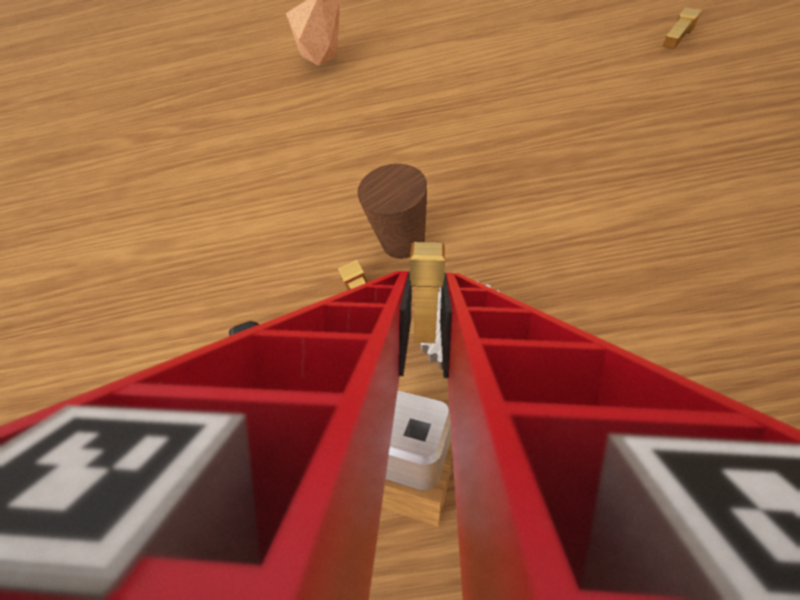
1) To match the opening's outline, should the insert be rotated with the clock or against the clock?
with
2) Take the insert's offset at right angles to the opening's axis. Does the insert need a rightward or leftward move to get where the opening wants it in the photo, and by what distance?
Leftward, 2 mm
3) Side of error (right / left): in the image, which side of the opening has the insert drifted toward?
Right
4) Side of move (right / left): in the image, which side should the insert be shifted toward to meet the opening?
Left
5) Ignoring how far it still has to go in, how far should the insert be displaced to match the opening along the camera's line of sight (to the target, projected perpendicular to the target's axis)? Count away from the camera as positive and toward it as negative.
-20 mm
